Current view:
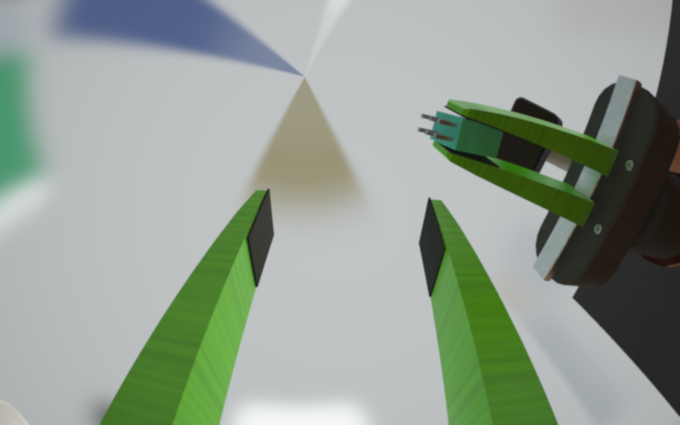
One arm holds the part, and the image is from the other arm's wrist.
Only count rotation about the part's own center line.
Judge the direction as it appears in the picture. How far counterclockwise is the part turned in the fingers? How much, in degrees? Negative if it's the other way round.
6
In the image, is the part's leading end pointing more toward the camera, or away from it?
toward
